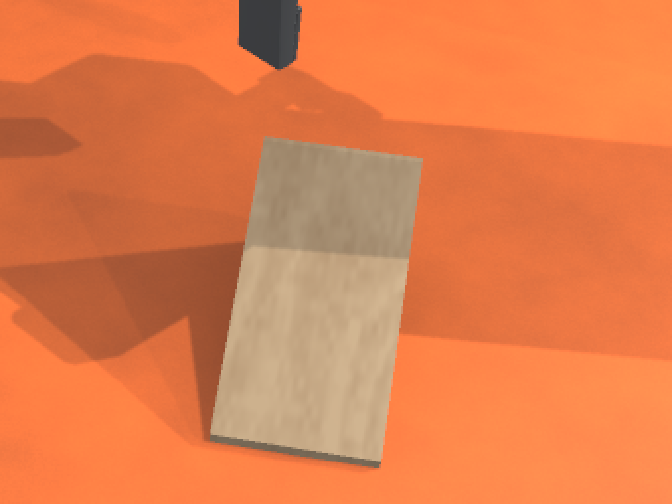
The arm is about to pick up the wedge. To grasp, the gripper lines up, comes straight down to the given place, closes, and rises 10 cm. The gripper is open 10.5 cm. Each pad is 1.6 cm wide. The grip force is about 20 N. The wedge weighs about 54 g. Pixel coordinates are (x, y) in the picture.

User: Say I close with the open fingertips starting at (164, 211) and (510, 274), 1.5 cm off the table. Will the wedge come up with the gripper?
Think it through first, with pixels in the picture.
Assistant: Way in: clear.
The fingers overlap it by 2.5 cm from their tips.
Width at the pads: 4.7 cm
Once gripped, the pads press on it head-on.
Weight: about 54 g
Center of mass: (322, 282), 1.7 cm horizontally from the middle of where it's gripped
The pads can hold that.
Answer: Yes
